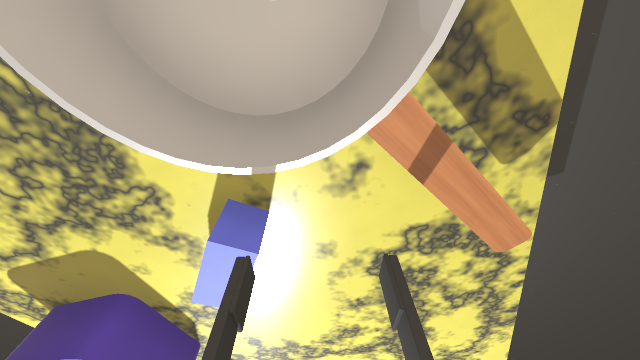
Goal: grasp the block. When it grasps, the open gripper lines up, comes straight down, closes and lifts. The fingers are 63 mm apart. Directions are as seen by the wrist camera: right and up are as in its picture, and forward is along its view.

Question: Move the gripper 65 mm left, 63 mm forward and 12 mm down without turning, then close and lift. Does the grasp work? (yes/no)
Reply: yes

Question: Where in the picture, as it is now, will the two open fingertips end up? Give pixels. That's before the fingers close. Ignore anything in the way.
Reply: (191, 251) and (274, 250)
